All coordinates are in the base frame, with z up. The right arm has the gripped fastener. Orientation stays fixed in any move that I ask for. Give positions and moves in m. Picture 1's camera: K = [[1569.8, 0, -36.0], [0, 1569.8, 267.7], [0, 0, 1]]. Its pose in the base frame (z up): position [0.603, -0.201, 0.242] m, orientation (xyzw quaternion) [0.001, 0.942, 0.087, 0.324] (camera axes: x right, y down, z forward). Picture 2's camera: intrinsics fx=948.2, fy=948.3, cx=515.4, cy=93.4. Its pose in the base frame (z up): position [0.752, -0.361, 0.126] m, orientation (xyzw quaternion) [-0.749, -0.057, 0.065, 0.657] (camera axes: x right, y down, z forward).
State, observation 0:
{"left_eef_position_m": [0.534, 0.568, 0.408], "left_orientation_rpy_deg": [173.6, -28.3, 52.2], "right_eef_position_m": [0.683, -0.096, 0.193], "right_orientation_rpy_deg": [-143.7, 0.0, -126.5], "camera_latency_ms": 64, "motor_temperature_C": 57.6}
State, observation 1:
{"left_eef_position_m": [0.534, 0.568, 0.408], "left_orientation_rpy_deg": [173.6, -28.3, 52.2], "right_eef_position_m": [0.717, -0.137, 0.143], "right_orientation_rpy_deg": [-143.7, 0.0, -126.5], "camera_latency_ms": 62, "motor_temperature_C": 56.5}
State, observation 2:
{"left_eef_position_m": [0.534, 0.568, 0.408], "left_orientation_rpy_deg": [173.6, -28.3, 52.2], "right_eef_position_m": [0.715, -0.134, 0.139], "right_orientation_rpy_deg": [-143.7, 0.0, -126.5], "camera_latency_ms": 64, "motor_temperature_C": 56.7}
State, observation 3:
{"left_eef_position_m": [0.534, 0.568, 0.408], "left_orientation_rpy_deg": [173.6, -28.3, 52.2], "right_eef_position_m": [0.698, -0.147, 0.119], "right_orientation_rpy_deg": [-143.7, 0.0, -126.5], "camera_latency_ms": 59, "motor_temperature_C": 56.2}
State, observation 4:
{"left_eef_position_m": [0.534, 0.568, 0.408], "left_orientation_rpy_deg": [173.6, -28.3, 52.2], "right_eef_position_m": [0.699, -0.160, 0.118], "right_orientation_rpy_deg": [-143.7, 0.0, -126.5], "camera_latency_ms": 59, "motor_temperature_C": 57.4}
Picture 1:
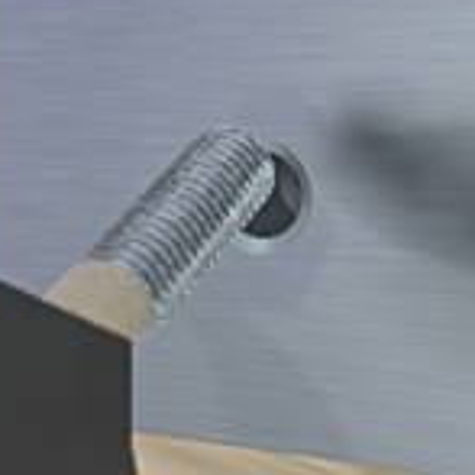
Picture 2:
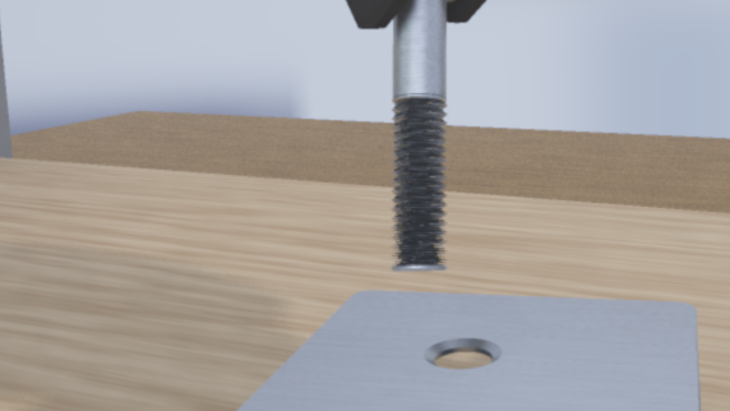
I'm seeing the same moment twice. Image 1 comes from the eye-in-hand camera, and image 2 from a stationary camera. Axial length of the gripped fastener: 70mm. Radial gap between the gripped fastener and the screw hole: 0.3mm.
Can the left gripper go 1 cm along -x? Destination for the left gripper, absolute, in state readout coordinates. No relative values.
[0.524, 0.568, 0.408]
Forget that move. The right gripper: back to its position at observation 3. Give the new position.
[0.698, -0.147, 0.119]
